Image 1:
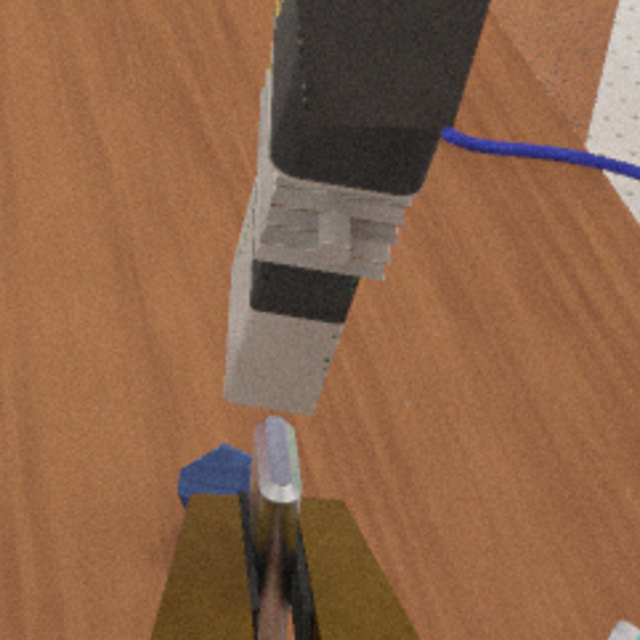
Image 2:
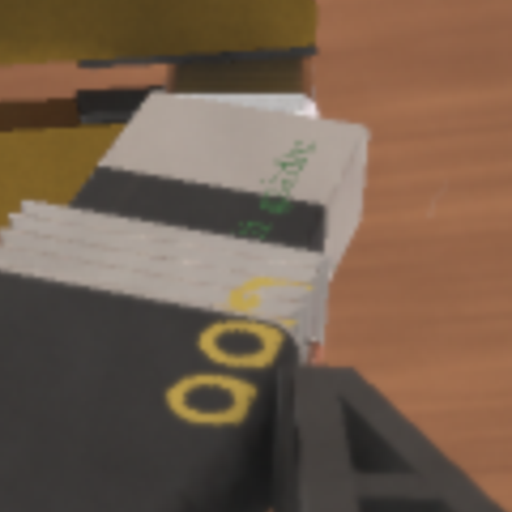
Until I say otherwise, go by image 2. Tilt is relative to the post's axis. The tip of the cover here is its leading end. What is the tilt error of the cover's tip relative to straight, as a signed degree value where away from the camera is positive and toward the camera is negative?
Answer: -6°
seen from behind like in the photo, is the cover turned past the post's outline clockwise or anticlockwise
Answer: clockwise
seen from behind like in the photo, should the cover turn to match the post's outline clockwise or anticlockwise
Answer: anticlockwise
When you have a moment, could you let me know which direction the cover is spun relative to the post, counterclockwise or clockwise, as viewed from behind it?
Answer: Clockwise
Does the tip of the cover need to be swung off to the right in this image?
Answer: No.
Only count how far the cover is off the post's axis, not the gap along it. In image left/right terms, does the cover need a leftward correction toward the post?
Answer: Yes
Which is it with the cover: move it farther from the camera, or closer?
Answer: Move it farther from the camera, 2 mm.
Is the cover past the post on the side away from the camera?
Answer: No
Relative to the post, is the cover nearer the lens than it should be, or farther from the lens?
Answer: Nearer
